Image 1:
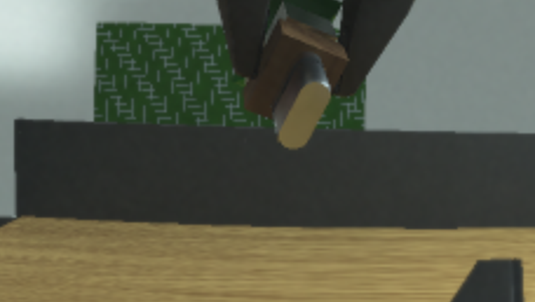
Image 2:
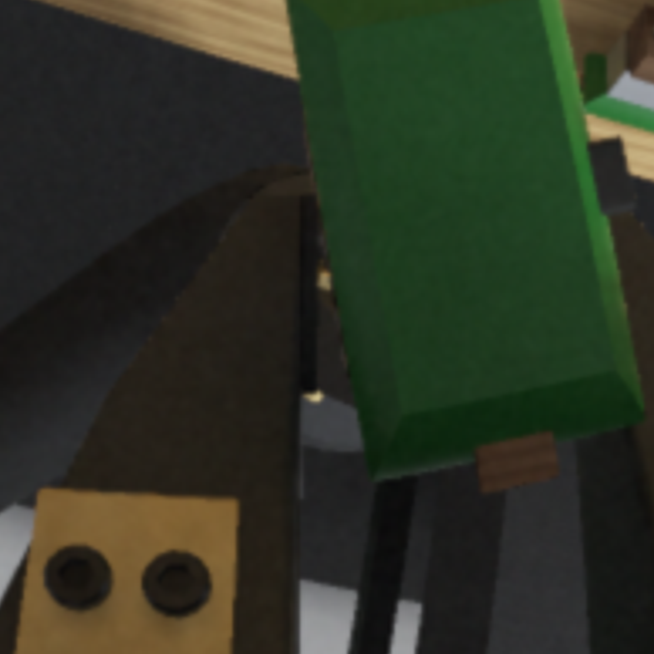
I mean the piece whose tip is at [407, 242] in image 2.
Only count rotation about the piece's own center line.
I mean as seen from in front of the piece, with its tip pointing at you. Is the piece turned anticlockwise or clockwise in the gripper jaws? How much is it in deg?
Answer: clockwise, 10 deg
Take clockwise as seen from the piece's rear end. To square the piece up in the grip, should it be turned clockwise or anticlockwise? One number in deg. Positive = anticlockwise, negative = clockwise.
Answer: -10
